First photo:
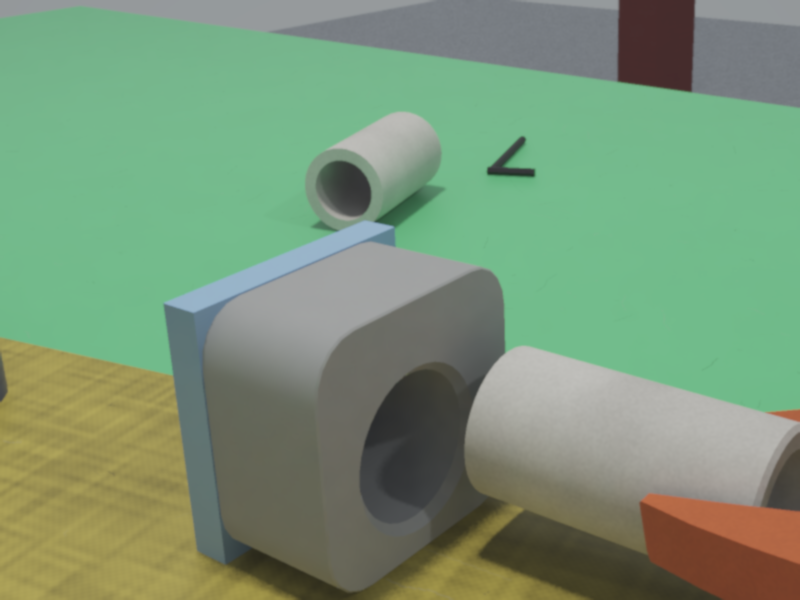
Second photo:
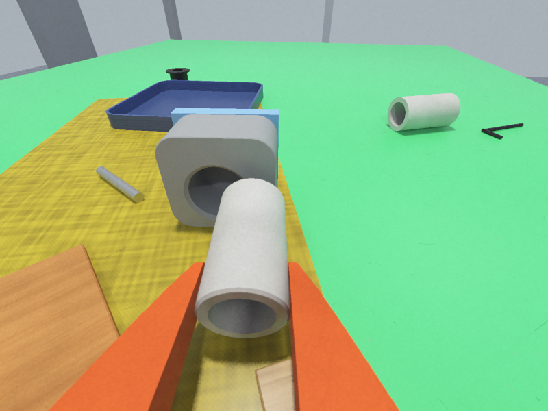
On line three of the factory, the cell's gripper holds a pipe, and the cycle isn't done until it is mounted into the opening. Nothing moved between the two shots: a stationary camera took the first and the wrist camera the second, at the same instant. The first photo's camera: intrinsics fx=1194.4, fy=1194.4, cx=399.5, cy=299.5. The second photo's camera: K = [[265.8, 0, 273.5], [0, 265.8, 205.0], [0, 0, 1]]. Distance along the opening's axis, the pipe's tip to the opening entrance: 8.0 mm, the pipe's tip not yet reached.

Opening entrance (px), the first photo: (419, 449)
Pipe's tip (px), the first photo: (508, 420)
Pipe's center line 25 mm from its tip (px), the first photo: (615, 455)
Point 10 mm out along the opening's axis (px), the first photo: (458, 463)
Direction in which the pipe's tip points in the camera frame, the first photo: [-0.79, -0.22, 0.57]
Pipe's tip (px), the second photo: (253, 204)
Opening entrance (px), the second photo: (217, 195)
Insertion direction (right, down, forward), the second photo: [0.04, -0.61, 0.79]
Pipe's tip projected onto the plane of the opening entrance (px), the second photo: (254, 195)
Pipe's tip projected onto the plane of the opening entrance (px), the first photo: (477, 410)

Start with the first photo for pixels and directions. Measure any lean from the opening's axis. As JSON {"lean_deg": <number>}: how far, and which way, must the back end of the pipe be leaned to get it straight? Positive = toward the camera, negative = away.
{"lean_deg": 3}

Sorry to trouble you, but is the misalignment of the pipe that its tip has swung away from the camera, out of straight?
No

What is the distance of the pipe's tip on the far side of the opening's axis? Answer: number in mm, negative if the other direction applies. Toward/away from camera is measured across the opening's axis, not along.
16.0

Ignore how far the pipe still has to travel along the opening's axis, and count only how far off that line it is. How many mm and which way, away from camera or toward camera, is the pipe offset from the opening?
16.0 mm away from the camera.
